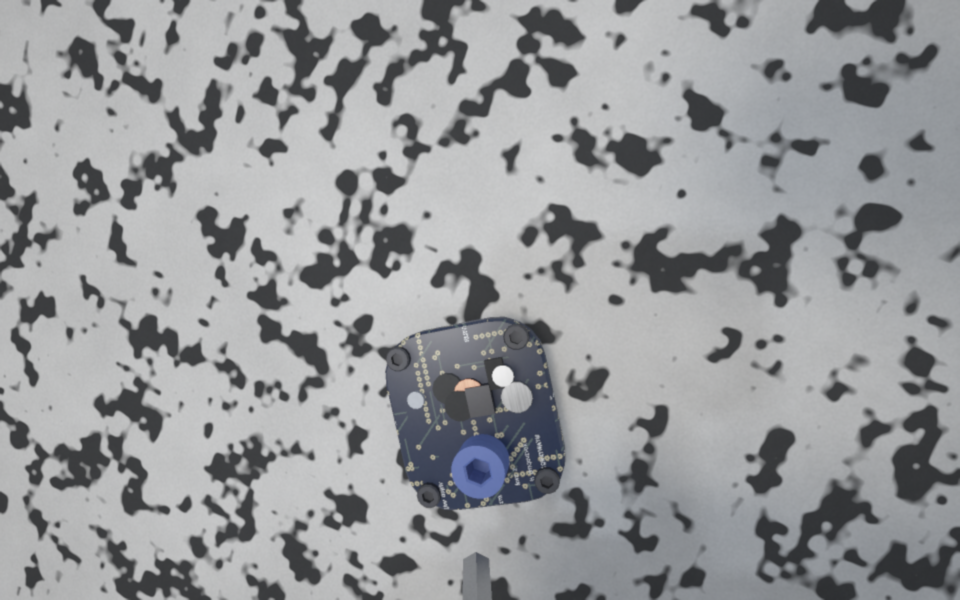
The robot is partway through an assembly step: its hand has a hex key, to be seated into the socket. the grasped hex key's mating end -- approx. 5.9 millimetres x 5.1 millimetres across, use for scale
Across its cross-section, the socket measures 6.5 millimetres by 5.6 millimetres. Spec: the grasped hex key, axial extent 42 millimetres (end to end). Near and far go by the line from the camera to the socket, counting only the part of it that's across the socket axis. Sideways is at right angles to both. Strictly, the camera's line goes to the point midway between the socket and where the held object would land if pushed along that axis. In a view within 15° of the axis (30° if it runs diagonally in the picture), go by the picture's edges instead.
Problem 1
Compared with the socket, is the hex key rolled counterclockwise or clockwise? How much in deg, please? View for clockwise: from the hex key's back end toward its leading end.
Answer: clockwise, 12 degrees
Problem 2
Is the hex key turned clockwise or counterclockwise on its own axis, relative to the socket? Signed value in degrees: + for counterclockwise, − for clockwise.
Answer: -12
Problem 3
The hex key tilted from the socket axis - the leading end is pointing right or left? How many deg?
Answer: left, 13 degrees
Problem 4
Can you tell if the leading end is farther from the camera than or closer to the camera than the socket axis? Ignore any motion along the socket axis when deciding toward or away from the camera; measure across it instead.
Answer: farther
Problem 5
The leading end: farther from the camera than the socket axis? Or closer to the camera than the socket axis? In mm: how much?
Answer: farther, 6.9 mm
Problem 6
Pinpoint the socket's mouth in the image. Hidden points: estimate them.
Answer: (477, 472)
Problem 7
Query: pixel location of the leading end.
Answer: (476, 564)
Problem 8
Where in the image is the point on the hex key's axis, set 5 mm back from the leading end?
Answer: (476, 581)
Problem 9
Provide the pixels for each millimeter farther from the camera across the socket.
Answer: 4.0
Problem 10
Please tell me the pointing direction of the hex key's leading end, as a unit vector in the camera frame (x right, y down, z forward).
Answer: [-0.02, -0.15, 0.99]
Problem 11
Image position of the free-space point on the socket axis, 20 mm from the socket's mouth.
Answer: (458, 513)
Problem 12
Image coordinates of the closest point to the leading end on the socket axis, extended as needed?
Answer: (456, 518)
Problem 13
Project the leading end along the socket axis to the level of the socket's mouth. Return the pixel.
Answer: (494, 510)
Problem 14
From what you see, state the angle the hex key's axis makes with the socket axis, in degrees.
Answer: 13 degrees
